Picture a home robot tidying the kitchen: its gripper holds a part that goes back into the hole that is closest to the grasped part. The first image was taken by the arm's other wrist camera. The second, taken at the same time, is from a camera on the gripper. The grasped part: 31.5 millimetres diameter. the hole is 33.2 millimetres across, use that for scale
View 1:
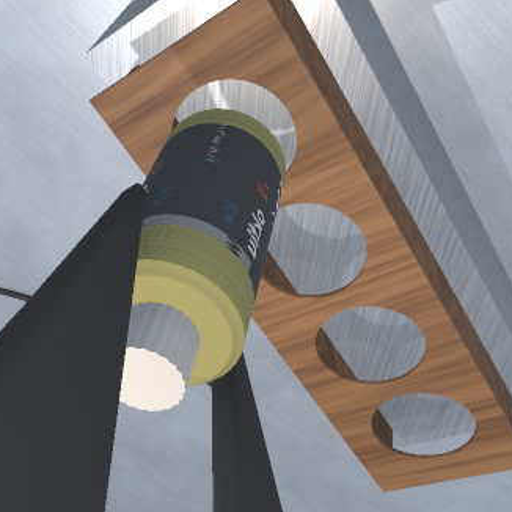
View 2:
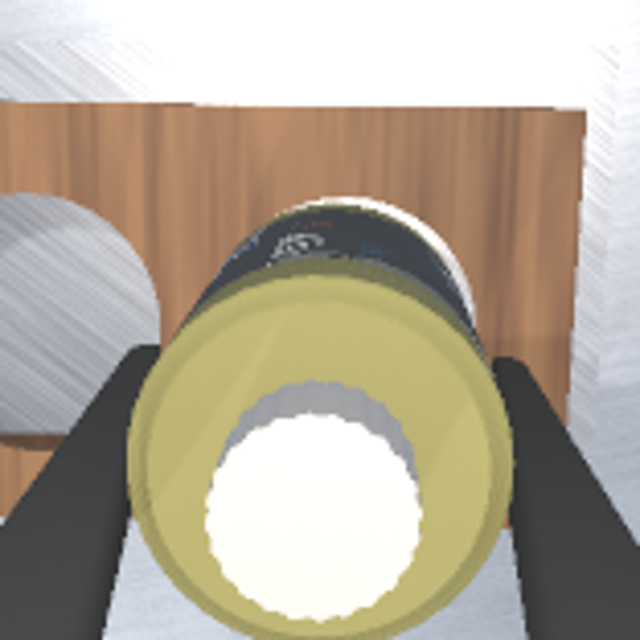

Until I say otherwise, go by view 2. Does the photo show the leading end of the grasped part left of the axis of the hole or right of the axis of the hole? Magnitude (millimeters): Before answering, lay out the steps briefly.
Leading end at (334, 334), hole at (344, 331)
Gap along the axis ≈ 9.7 mm
Pushed straight in, it lands at (336, 321)
Its miss has a component of 7.6 px left
Scale that way ≈ 7.92 px/mm
Offset = 7.6 / 7.92 = 1.0 mm
=> left, 1.0 mm

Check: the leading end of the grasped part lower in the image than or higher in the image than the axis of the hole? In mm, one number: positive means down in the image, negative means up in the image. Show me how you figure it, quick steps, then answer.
Leading end at (334, 334), hole at (344, 331)
Gap along the axis ≈ 9.7 mm
Pushed straight in, it lands at (336, 321)
Its miss has a component of 9.4 px up in the image
Scale that way ≈ 7.87 px/mm
Offset = 9.4 / 7.87 = 1.2 mm
=> -1.2

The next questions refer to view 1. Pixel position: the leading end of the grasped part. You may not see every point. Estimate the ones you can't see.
(224, 164)

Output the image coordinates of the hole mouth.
(232, 141)

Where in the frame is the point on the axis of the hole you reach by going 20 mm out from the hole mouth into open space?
(218, 180)

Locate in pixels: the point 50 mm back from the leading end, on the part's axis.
(178, 284)

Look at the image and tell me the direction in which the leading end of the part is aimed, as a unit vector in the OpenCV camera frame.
[0.25, -0.65, 0.72]

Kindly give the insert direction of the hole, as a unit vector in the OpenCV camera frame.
[0.25, -0.65, 0.71]

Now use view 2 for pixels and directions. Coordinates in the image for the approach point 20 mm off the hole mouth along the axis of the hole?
(340, 360)

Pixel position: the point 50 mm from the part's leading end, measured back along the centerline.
(323, 432)

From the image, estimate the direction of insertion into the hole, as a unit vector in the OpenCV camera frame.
[0.06, -0.29, 0.96]

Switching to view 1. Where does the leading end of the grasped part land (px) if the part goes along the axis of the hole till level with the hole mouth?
(231, 146)
